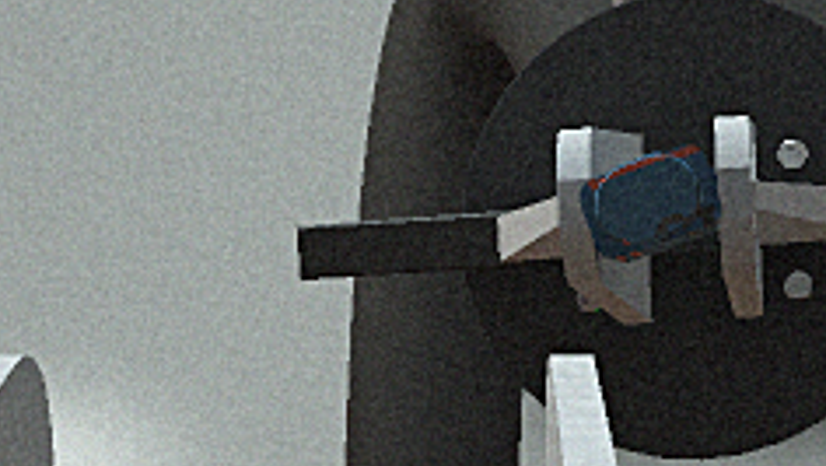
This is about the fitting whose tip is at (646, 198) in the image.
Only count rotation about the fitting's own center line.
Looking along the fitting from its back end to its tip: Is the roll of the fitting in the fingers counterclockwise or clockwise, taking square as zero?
clockwise
